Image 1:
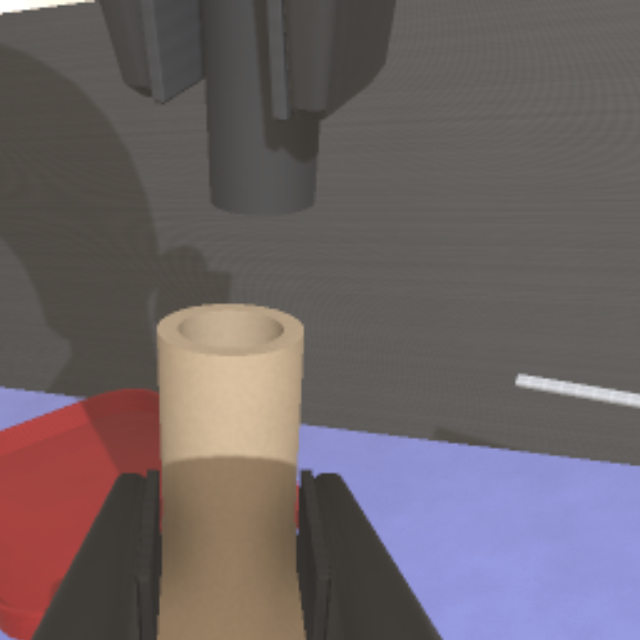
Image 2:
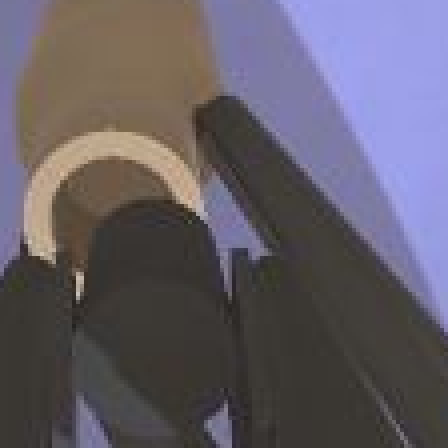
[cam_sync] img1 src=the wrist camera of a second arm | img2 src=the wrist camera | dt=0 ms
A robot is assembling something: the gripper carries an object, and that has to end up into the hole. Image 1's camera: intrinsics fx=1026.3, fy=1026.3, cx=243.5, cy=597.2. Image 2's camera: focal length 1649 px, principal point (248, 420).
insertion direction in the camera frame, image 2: [-0.06, -0.38, 0.92]
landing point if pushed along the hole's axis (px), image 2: (152, 215)
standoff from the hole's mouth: 14.5 mm
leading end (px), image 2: (153, 260)
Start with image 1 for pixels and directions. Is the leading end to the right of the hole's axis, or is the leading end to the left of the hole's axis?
right
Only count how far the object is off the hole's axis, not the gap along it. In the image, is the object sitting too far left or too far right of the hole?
Right
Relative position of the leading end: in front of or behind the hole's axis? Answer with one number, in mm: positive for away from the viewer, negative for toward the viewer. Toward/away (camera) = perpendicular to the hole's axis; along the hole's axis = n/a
-1.4
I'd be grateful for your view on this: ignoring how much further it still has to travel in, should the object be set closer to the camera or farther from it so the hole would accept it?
farther
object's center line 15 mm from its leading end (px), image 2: (154, 322)
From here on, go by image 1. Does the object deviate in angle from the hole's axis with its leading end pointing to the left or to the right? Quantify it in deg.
1 deg right
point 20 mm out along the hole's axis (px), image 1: (232, 142)
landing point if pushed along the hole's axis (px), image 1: (259, 333)
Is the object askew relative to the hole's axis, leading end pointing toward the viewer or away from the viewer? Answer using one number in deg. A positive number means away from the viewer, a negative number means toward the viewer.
+2
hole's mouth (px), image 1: (230, 328)
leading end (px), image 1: (262, 200)
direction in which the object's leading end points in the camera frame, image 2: [-0.06, -0.41, 0.91]
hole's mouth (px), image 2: (114, 220)
